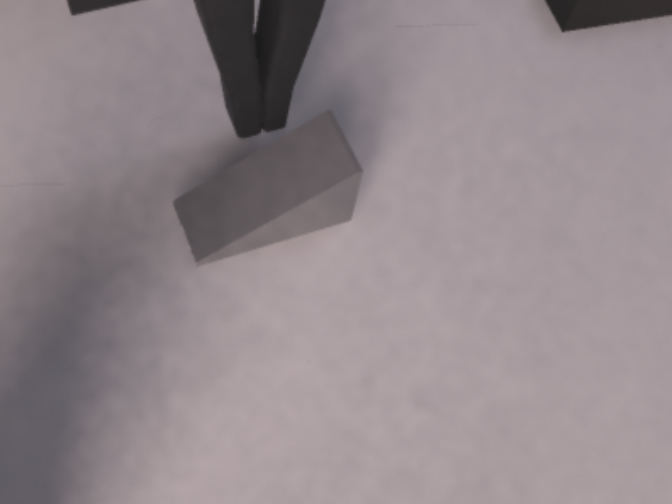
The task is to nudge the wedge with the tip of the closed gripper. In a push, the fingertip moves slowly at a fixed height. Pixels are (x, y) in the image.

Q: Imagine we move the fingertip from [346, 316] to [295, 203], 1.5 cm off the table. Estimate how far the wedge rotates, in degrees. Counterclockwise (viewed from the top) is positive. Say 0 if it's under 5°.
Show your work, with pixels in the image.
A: In the image, it goes mostly up.
The center of mass is at [284, 190]. Projected to the push's height, it's at [284, 183].
The push's line passes through the center of mass.
Pushing up, through the center of mass, slides it with almost no turn.
Answer: 0
